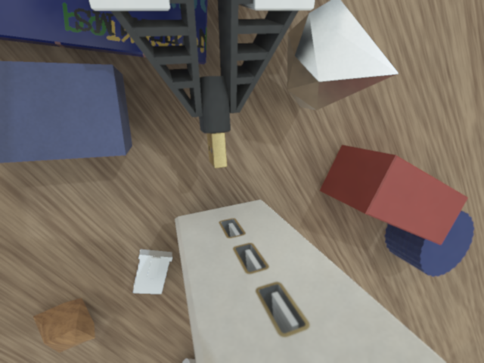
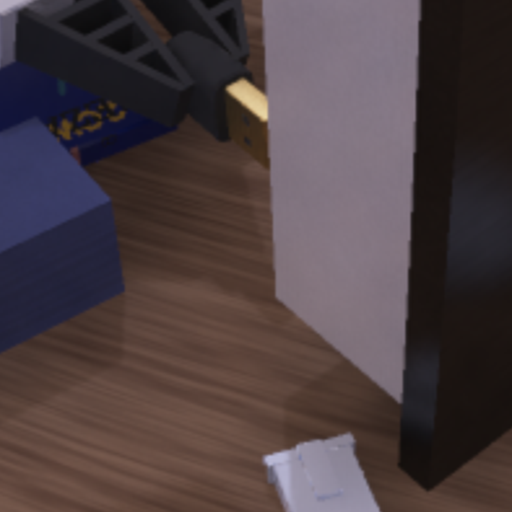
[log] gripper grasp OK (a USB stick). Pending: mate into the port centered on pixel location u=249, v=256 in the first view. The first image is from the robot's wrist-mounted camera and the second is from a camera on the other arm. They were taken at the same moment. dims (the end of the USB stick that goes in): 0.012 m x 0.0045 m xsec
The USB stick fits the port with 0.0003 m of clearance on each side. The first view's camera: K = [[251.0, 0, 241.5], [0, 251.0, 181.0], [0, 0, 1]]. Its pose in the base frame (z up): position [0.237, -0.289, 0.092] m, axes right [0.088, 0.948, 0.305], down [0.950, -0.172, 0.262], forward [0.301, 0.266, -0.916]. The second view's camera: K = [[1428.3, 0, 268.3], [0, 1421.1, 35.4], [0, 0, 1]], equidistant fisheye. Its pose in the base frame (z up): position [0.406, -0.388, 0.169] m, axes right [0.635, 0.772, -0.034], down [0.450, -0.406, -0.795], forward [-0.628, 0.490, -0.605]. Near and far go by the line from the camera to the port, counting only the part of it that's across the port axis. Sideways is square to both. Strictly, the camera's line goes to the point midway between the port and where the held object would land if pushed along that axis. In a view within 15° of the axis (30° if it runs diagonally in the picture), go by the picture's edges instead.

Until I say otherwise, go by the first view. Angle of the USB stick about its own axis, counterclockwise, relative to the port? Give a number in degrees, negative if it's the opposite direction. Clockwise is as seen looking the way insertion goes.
-1.7
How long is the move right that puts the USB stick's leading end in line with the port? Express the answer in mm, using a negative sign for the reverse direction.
6.9
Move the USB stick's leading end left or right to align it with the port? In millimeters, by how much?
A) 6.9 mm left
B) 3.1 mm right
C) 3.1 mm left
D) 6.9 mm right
D
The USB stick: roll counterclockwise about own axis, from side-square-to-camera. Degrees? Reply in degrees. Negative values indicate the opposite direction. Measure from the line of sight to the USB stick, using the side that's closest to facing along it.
9.7
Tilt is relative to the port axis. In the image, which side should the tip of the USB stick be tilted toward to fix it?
Right
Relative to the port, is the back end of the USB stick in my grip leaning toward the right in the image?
Yes
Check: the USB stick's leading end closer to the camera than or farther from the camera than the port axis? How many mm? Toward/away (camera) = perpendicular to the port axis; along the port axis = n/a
29.9 mm farther
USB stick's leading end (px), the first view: (217, 164)
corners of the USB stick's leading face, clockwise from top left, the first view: (209, 161), (220, 160), (227, 167), (214, 168)
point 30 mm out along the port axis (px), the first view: (240, 151)
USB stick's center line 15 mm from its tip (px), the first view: (214, 122)
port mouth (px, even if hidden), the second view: (355, 58)
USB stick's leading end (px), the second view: (276, 141)
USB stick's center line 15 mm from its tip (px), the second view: (226, 99)
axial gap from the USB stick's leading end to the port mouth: 20.6 mm
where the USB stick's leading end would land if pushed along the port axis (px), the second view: (355, 202)
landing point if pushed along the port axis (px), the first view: (223, 215)
